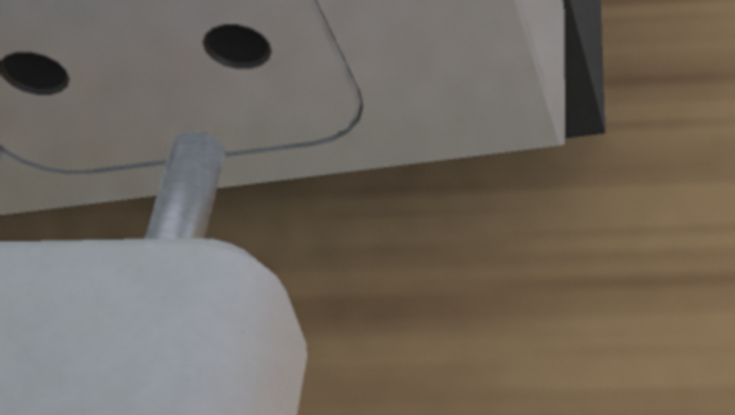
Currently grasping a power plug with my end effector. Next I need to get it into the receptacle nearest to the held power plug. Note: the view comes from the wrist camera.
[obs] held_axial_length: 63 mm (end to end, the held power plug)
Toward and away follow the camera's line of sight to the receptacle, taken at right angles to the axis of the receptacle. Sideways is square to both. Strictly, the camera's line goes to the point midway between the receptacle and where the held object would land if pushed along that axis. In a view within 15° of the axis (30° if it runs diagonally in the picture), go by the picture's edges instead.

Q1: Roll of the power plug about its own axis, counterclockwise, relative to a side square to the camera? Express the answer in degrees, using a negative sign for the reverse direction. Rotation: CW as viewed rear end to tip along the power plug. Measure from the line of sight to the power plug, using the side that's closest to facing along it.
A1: 29
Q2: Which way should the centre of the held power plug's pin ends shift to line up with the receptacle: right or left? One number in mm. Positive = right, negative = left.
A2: 2.0
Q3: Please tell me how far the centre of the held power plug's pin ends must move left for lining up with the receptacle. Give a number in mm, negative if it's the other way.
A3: -2.0
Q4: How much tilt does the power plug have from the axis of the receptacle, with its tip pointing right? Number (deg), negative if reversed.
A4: 3
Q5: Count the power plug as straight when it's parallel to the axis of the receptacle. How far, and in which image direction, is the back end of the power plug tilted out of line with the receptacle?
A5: 3° to the left
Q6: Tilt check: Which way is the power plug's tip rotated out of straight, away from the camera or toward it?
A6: The tip is rotated 2° away from the camera.
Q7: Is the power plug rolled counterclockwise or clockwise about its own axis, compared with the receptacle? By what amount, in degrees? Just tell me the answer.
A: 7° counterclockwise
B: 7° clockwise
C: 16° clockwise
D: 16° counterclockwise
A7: B
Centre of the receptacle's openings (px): (135, 60)
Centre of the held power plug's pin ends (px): (88, 146)
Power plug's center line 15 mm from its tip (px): (41, 288)
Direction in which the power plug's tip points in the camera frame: [-0.02, -0.77, 0.63]
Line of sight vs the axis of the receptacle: 50°
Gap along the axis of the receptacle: 9.8 mm
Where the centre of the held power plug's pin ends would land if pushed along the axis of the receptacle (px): (110, 61)
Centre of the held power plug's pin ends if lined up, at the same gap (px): (114, 145)
